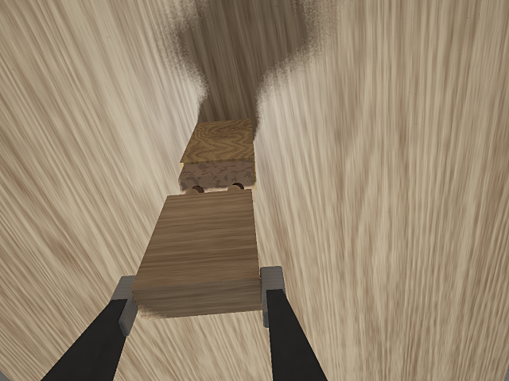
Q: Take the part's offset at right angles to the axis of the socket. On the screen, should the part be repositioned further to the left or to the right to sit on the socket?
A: It should be repositioned further to the right.

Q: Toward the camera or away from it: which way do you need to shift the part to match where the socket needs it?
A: Away
